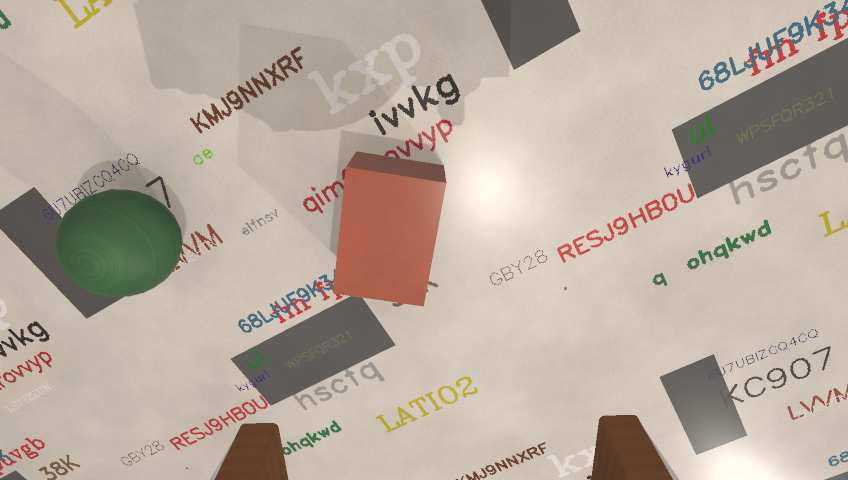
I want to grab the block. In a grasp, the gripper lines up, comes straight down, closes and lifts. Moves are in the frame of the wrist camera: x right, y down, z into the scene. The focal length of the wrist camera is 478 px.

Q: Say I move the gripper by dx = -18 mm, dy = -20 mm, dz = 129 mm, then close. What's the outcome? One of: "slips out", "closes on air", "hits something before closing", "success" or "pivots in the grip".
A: success

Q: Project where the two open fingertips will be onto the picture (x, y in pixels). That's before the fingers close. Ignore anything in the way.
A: (329, 282) and (450, 279)

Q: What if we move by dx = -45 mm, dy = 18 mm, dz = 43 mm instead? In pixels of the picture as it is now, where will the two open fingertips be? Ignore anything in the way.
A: (161, 454) and (363, 449)

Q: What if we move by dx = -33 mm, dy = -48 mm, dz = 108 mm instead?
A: (281, 217) and (415, 213)
